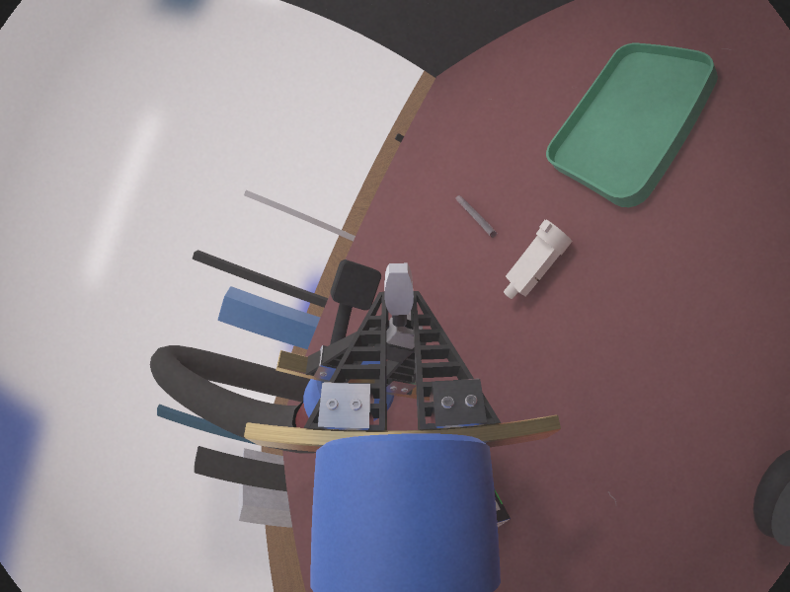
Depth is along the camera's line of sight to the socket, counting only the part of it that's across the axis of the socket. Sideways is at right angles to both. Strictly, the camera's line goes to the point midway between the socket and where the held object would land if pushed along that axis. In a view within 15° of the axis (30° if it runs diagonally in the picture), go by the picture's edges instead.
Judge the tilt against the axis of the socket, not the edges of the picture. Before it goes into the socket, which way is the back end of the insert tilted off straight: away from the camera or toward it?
The back end is tilted 18° toward the camera.

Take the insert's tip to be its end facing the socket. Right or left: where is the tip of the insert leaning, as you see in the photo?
right

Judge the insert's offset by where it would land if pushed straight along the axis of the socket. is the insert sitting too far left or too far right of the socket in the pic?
too far left

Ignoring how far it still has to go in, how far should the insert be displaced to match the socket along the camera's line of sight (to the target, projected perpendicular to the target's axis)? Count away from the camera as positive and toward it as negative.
+5.4 mm

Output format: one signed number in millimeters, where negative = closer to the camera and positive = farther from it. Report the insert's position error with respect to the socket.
-5.4
